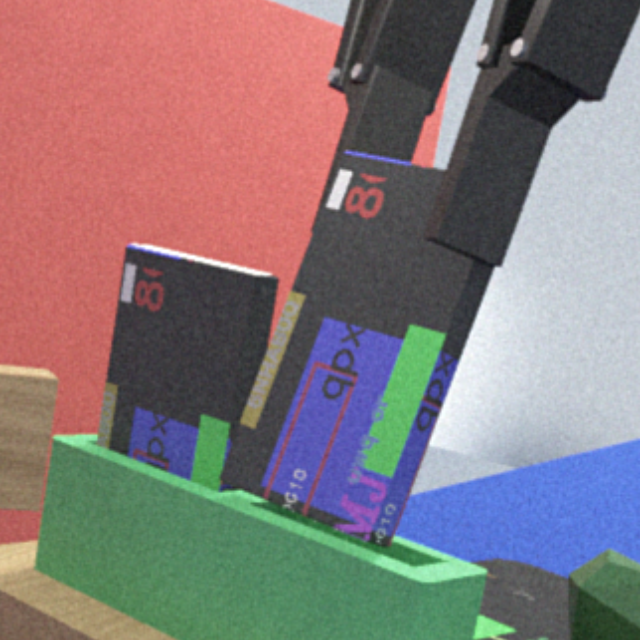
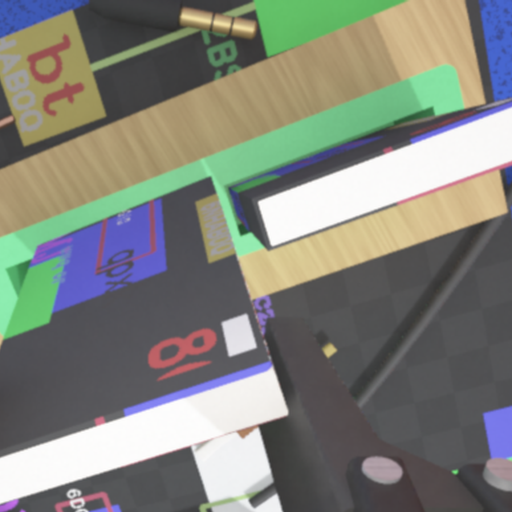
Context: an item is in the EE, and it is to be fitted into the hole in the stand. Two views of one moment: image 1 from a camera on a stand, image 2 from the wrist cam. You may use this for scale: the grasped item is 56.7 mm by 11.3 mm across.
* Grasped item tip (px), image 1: (300, 514)
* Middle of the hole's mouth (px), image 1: (344, 531)
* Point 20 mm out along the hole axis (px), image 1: (356, 462)
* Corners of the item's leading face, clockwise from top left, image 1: (220, 481), (239, 488), (386, 548), (368, 542)
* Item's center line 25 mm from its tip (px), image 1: (331, 431)
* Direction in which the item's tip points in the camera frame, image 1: [-0.36, 0.93, -0.04]
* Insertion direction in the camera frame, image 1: [-0.16, 0.97, 0.16]
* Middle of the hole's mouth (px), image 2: (102, 259)
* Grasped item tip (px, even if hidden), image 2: (128, 227)
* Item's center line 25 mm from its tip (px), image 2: (127, 259)
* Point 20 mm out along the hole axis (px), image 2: (92, 268)
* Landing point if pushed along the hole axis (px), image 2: (129, 226)
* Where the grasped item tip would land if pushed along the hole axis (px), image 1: (299, 521)
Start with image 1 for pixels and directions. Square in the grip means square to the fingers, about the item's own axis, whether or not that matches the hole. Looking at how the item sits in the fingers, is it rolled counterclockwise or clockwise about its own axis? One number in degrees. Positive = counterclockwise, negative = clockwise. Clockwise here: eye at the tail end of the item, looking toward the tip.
23
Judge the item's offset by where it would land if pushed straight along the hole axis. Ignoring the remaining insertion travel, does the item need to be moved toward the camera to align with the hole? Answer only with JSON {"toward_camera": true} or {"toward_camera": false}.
{"toward_camera": true}
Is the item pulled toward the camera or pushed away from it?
pushed
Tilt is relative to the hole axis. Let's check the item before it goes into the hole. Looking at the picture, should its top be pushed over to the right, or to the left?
Left
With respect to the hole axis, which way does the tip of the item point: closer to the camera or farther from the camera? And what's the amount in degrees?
12° closer
